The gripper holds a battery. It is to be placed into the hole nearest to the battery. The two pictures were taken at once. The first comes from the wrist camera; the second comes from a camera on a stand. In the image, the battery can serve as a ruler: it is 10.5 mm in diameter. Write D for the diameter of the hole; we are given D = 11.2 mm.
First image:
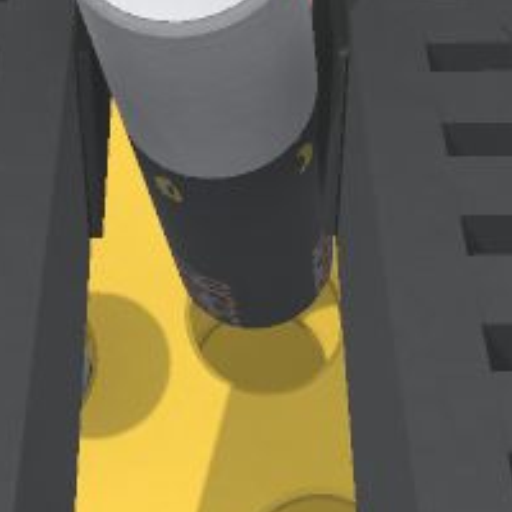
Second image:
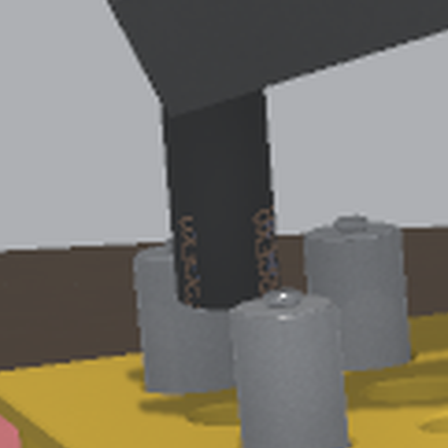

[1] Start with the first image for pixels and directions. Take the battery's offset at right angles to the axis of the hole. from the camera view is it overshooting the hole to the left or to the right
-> to the left
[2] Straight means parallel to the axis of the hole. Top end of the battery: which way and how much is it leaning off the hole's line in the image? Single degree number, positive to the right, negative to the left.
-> -5°
